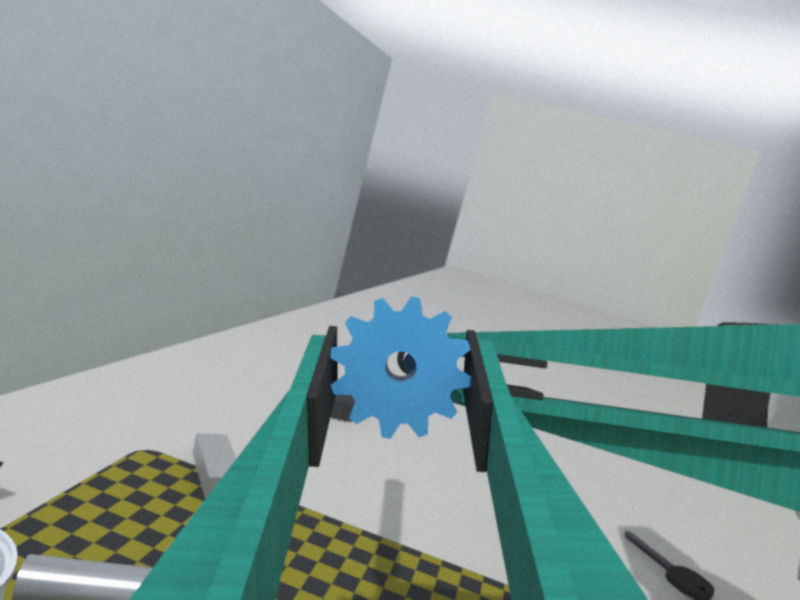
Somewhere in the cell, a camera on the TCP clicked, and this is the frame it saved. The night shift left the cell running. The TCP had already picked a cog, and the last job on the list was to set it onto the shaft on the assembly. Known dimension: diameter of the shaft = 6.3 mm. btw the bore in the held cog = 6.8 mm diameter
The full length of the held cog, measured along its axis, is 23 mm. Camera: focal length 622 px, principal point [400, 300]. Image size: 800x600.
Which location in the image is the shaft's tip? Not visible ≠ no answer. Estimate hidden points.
[415, 363]
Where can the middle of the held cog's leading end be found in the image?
[401, 362]
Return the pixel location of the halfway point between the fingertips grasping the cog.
[401, 357]
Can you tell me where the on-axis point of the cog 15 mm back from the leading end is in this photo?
[400, 365]
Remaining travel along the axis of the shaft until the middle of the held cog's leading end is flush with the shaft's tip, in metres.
Hard to tell when looking along the axis: roughly 0.0000 to 0.0100 m. A look from the side would settle it.
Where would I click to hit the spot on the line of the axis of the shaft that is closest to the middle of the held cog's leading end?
[415, 363]
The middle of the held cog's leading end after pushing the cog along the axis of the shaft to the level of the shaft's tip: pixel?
[401, 362]
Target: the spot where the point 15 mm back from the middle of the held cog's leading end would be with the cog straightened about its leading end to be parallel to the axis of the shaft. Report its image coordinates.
[400, 365]
